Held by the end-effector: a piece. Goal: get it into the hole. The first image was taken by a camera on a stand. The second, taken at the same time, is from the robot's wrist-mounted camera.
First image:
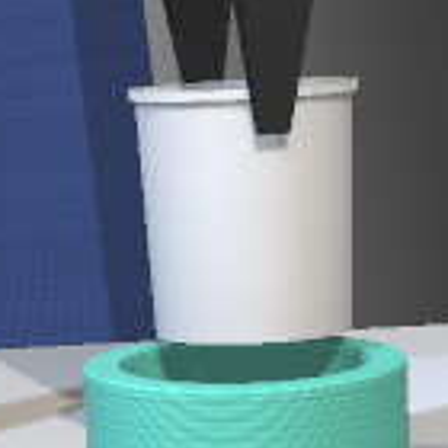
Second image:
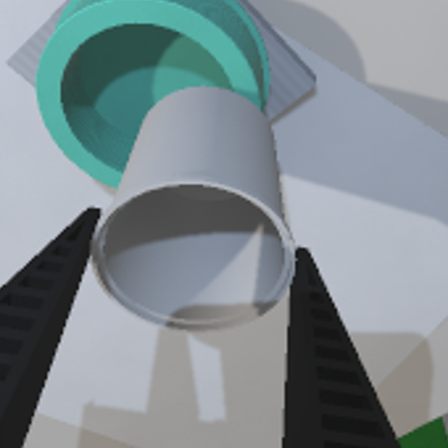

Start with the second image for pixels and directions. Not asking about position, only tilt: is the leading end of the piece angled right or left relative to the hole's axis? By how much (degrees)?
3° left
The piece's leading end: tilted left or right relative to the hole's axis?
left
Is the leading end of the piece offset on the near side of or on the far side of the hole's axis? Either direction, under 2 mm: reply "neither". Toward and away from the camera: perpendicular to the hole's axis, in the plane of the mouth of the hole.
far side
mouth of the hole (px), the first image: (244, 360)
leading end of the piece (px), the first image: (254, 331)
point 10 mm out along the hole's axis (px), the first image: (242, 311)
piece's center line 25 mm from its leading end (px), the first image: (248, 211)
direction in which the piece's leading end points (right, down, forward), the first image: [0.05, 1.00, 0.07]
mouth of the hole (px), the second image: (149, 107)
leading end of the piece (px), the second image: (207, 147)
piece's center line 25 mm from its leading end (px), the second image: (202, 197)
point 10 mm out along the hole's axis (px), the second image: (142, 124)
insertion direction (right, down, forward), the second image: [0.00, -0.57, 0.82]
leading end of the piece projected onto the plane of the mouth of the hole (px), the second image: (208, 143)
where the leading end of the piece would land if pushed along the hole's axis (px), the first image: (254, 343)
